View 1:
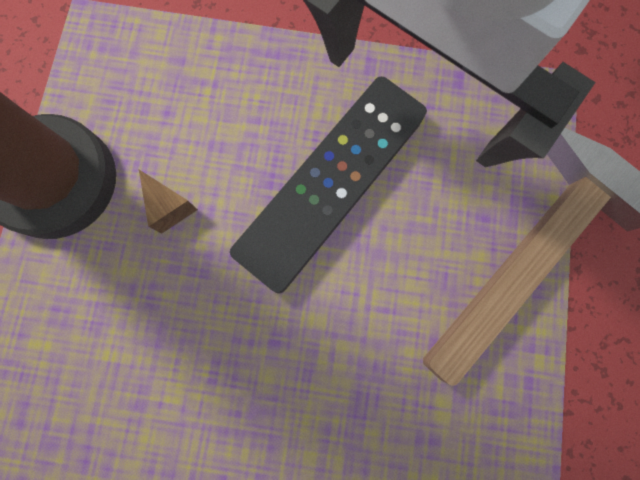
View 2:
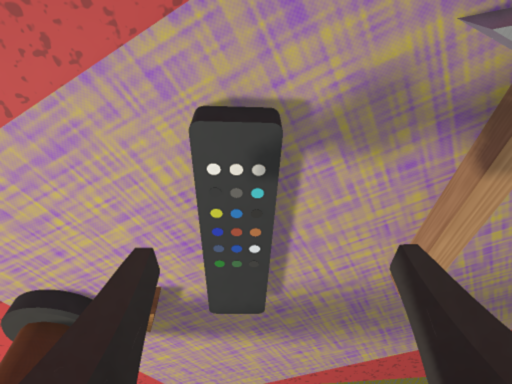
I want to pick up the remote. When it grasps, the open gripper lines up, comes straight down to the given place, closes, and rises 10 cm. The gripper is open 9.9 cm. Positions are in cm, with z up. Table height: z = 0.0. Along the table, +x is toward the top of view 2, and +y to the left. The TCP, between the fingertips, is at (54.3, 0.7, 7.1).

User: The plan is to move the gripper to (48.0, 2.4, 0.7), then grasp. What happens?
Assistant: It's held firmly, and lifts cleanly.

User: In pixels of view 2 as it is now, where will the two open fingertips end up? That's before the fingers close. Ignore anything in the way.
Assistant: (173, 244) and (311, 242)

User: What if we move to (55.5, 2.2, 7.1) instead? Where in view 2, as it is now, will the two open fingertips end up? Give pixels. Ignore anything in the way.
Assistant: (112, 240) and (365, 237)

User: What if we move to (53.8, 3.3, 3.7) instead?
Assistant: (123, 212) and (316, 210)

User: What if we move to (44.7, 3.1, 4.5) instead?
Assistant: (160, 318) and (305, 316)
